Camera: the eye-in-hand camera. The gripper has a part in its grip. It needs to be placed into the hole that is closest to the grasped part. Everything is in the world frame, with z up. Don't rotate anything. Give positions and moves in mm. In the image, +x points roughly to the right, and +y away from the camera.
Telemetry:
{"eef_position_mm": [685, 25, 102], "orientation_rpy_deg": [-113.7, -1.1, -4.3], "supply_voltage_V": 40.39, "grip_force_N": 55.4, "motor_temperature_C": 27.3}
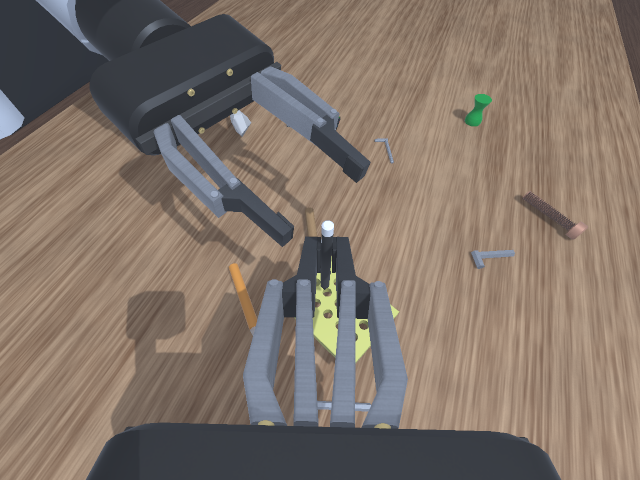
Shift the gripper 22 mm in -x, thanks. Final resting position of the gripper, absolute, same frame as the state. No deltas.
[663, 25, 102]
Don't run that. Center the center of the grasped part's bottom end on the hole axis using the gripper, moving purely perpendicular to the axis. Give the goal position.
[687, 25, 102]
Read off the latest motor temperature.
27.3 C
